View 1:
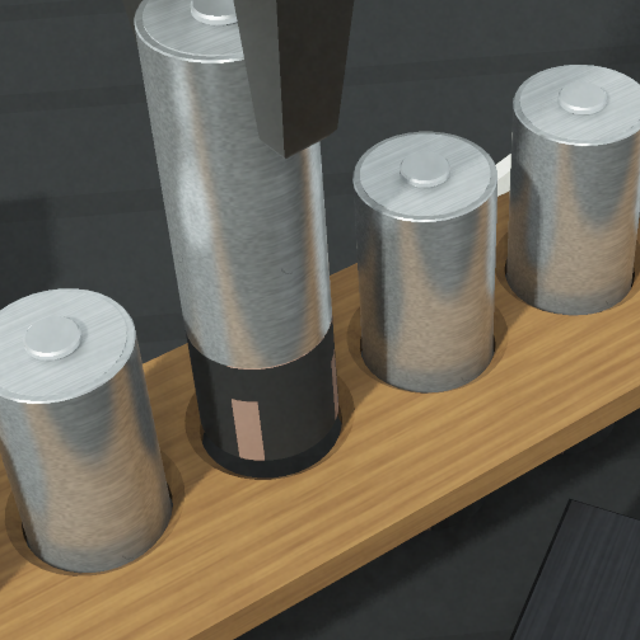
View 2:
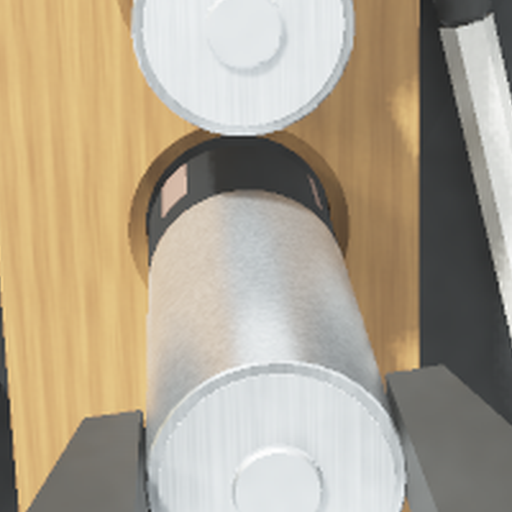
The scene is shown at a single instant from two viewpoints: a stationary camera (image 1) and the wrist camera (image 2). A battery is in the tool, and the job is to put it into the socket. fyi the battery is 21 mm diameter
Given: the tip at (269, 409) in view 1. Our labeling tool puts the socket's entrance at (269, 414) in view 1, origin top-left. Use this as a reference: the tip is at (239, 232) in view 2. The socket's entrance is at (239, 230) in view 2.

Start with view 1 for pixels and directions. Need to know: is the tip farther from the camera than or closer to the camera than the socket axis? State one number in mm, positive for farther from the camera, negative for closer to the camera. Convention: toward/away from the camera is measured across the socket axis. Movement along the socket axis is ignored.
0.0
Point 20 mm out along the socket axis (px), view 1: (258, 319)
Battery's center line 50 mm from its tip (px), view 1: (238, 145)
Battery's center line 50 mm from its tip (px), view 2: (263, 392)
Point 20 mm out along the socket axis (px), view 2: (247, 283)
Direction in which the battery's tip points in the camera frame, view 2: [-0.05, -0.35, 0.93]
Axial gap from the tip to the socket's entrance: 1.0 mm
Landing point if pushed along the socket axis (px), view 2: (239, 230)
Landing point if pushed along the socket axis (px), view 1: (270, 414)
